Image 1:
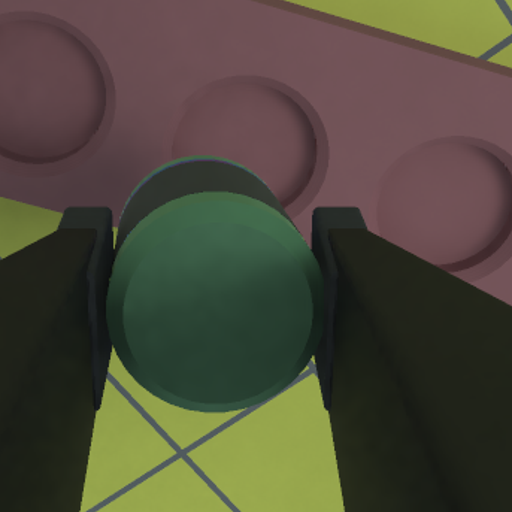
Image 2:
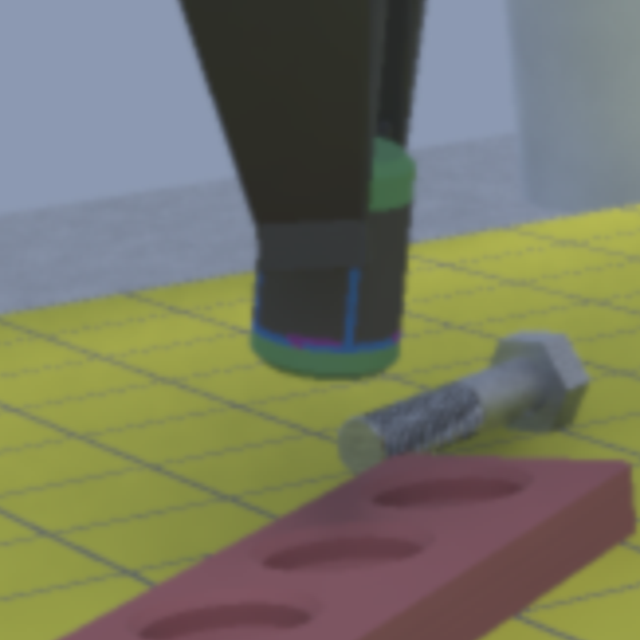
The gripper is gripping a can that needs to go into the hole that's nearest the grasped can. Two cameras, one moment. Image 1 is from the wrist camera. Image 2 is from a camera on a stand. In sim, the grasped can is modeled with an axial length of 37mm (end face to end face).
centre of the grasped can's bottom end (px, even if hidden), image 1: (201, 234)
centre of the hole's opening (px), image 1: (245, 157)
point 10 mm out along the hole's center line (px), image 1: (247, 175)
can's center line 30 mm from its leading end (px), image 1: (214, 294)
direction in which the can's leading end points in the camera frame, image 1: [-0.07, -0.17, 0.98]
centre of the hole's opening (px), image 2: (342, 546)
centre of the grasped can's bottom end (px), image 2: (323, 361)
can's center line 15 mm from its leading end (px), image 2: (331, 275)
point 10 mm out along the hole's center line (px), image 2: (337, 487)
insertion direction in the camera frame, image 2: [0.08, 1.00, 0.05]
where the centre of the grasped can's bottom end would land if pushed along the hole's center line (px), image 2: (337, 534)
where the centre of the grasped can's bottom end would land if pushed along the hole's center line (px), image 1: (202, 168)
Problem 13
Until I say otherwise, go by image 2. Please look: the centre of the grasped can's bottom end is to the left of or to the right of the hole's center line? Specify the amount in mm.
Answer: left, 0.6 mm
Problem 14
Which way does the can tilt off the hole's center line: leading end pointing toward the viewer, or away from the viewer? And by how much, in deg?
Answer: away, 6°
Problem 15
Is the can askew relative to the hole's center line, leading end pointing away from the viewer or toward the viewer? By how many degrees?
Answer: away, 6°
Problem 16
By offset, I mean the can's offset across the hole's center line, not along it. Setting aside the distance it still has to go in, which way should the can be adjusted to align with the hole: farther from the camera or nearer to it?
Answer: Nearer
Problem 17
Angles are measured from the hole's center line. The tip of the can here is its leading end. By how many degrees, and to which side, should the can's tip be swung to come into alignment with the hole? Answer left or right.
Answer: 9 degrees, right
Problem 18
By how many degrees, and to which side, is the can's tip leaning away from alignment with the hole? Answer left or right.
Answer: 9 degrees, left
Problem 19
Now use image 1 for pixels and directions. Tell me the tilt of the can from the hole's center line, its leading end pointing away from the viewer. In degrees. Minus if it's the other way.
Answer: 10
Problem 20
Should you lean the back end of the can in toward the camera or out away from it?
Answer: away
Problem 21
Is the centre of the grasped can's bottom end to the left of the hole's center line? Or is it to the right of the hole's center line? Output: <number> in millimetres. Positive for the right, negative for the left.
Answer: -7.9
